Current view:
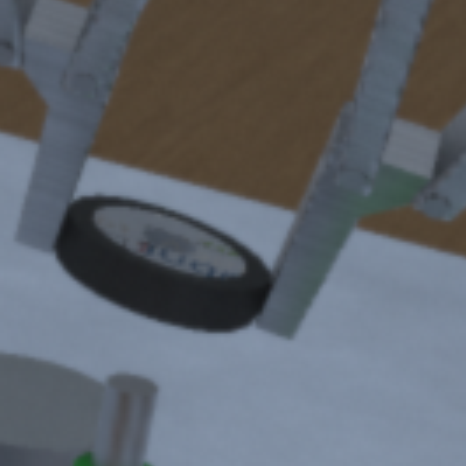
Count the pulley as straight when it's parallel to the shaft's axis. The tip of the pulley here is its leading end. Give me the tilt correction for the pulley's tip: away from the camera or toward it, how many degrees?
Away from the camera, 2°
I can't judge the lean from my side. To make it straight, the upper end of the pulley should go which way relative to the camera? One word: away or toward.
toward
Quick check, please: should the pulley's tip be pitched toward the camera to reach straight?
No
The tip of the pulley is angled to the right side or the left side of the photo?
It is angled to the left side.
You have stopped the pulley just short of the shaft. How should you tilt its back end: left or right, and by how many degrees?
Left, 9°
